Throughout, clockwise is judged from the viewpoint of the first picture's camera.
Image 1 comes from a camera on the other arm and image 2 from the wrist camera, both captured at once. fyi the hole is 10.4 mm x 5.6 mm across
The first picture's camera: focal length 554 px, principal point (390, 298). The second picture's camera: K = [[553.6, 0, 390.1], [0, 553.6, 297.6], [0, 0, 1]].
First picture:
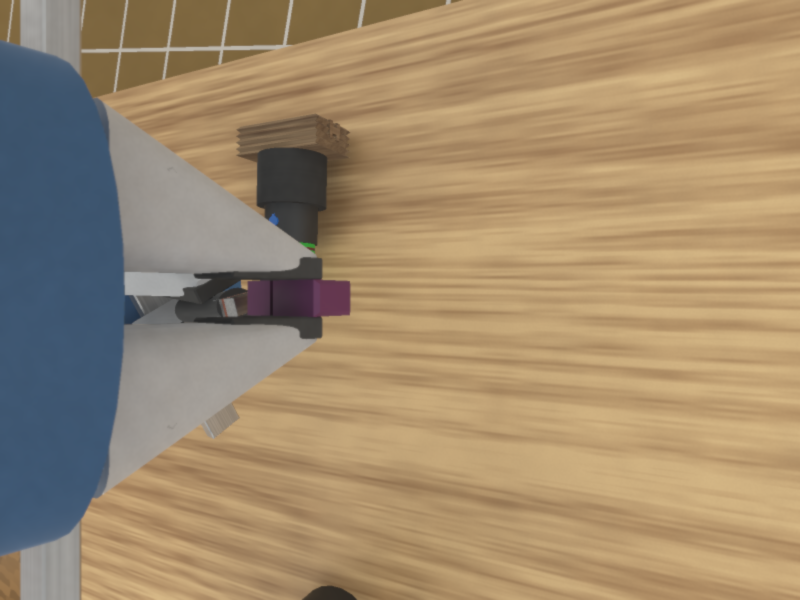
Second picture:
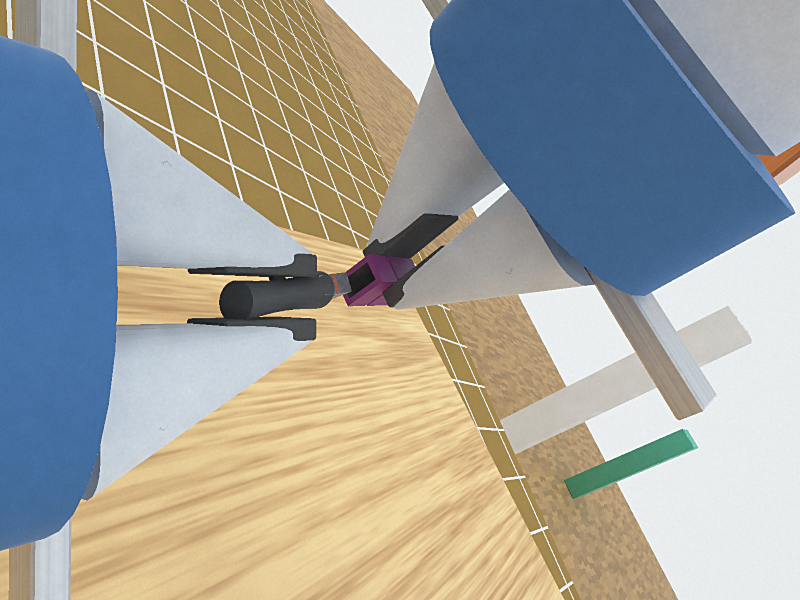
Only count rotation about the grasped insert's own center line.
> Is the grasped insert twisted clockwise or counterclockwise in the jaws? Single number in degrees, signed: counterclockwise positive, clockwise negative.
-17
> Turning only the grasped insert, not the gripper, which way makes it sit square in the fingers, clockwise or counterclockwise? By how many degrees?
17° counterclockwise
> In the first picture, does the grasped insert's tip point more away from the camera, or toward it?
Toward
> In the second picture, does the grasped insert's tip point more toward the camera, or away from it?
Away
